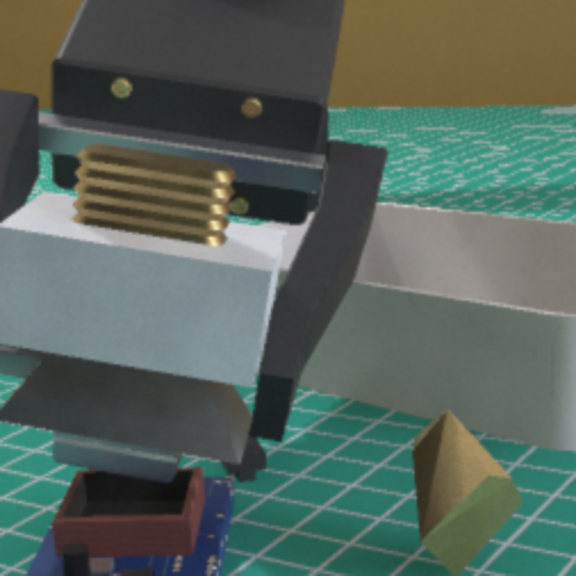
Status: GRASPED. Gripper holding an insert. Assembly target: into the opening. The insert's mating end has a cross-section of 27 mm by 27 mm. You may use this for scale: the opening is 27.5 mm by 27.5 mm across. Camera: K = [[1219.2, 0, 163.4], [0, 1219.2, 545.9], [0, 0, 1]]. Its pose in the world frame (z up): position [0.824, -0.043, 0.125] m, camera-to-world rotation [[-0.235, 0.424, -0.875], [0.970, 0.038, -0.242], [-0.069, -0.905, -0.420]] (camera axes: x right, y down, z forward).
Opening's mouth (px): (130, 492)
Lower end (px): (123, 451)
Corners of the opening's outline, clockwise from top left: (83, 472), (193, 469), (181, 514), (62, 516)
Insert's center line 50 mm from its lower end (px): (149, 232)
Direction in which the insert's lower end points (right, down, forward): [-0.12, 0.88, 0.46]
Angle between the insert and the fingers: 68 degrees
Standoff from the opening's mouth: 12 mm
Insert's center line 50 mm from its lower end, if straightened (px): (103, 228)
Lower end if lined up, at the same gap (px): (125, 442)
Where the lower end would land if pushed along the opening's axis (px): (127, 501)

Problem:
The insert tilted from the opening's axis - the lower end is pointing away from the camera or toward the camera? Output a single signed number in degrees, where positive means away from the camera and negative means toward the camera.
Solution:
3

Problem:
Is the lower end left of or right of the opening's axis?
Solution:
Left

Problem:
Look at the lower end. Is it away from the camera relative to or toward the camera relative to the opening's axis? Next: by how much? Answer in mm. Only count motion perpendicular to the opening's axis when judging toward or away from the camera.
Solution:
Toward, 6 mm

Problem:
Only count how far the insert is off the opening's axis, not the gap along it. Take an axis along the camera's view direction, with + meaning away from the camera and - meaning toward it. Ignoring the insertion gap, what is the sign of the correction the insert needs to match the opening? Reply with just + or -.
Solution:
+

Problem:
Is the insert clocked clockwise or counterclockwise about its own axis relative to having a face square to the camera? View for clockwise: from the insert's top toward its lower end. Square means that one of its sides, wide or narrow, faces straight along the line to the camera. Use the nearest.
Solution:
Clockwise

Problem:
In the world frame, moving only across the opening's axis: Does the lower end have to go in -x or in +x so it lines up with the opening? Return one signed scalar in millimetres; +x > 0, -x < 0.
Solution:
-6

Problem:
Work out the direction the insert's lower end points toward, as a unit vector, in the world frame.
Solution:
[0.00, -0.20, -0.98]

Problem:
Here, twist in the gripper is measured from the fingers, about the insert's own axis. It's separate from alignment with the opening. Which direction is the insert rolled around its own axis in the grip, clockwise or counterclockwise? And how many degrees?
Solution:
Clockwise, 1 degree

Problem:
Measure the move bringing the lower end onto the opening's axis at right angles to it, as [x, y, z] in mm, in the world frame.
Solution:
[-5.5, -0.8, 0.0]

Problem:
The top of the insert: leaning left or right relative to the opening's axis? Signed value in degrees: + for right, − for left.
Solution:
11

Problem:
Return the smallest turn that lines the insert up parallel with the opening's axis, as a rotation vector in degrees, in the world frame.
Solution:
[11, 0, 0]

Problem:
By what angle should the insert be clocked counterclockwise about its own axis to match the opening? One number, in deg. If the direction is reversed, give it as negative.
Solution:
2
